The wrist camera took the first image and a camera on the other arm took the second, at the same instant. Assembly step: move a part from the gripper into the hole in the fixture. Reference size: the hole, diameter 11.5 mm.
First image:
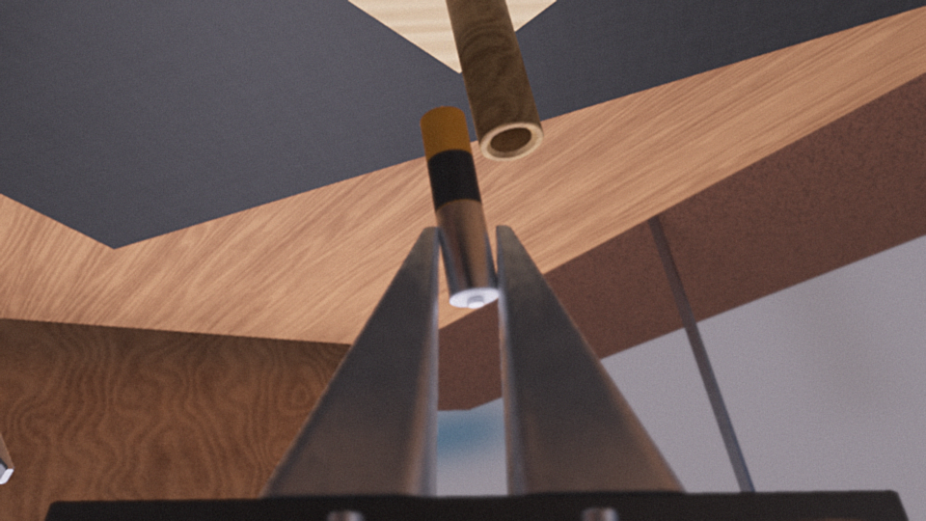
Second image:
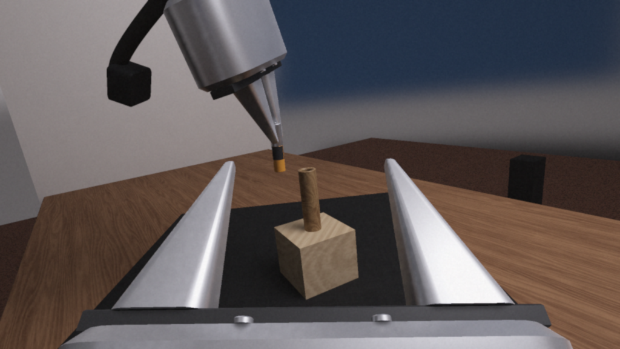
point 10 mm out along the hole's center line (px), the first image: (520, 175)
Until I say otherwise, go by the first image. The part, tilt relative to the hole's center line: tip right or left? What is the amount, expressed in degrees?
1 degree right
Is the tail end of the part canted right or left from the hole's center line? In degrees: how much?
1 degree left
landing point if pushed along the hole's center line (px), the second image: (280, 175)
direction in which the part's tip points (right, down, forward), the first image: [-0.16, -0.91, 0.37]
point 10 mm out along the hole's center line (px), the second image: (305, 159)
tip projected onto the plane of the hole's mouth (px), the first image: (439, 103)
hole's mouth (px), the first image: (512, 143)
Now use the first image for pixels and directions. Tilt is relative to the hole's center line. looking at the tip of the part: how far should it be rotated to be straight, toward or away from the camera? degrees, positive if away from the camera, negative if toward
+2°
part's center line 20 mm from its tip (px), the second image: (277, 150)
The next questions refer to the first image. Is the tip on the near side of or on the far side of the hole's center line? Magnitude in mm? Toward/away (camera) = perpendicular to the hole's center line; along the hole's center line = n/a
23.8 mm to the near side
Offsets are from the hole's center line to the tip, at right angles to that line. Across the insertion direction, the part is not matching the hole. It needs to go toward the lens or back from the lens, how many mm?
Back from the lens, 23.8 mm.
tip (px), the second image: (279, 171)
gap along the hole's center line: 4.5 mm
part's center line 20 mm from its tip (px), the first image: (456, 195)
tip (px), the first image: (442, 118)
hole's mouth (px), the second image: (306, 169)
